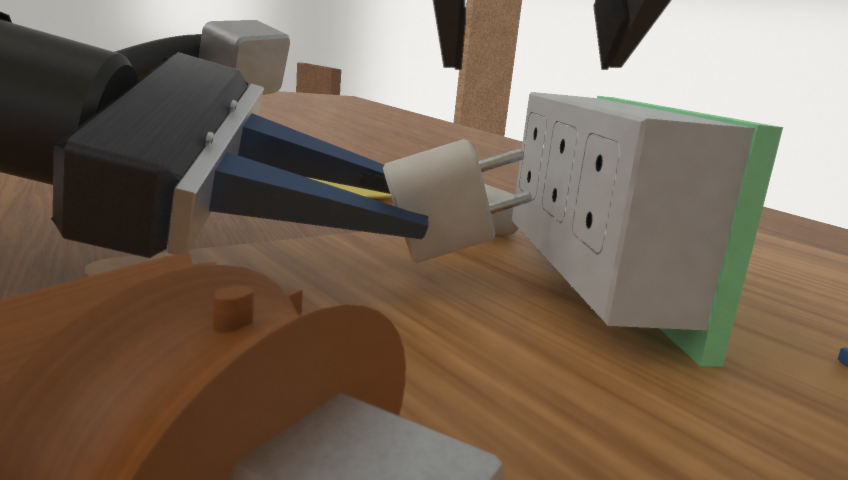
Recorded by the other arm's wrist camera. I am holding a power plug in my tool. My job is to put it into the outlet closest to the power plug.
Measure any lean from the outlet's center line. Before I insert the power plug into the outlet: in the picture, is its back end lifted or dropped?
Dropped
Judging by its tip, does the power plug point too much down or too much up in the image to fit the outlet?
up
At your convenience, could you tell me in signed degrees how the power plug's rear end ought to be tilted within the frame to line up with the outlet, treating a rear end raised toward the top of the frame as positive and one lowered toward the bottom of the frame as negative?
+21.6°
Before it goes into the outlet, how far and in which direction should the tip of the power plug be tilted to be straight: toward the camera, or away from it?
3.7° away from the camera
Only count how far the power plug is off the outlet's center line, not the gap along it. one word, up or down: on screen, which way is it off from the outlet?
down
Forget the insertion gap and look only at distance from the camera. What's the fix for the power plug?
Move it toward the camera.
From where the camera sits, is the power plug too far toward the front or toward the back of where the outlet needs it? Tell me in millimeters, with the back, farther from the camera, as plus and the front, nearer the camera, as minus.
+3.8 mm
